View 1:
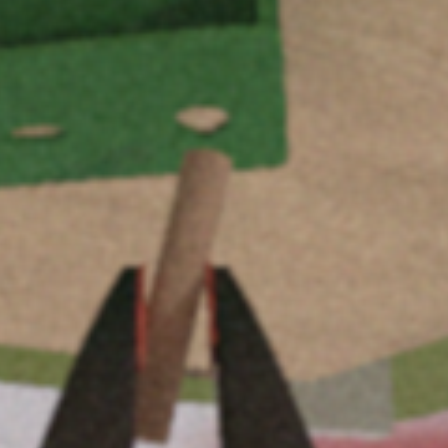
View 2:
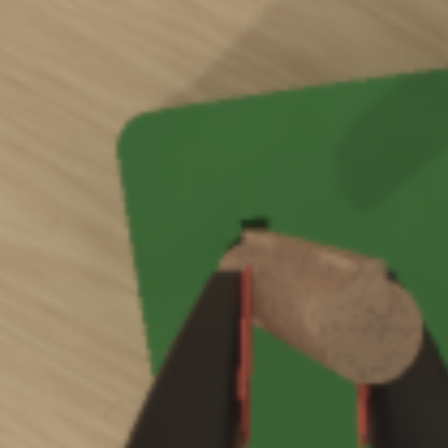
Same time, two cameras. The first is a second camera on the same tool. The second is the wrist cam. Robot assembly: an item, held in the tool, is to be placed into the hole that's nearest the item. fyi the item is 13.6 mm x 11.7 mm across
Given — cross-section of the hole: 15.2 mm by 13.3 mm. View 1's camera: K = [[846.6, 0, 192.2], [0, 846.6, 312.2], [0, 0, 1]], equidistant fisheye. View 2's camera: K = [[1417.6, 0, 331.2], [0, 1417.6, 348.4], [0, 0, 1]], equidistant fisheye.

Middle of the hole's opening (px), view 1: (202, 121)
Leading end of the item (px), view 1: (207, 160)
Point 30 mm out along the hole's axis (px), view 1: (204, 236)
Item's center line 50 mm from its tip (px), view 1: (159, 363)
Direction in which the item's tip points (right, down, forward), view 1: [0.22, -0.94, 0.26]
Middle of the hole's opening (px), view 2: (261, 270)
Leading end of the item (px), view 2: (252, 279)
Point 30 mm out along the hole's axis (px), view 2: (255, 294)
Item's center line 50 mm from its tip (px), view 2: (332, 314)
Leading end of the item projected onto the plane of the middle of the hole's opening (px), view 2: (255, 271)
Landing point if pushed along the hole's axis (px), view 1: (206, 121)

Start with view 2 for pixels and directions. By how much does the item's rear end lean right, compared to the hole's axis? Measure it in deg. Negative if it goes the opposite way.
13

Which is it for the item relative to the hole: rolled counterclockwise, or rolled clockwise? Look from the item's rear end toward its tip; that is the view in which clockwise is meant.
Clockwise

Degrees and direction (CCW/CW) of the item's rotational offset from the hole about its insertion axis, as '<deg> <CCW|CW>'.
8 CW

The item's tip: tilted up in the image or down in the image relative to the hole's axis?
Down

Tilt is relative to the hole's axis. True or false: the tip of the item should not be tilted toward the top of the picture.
False
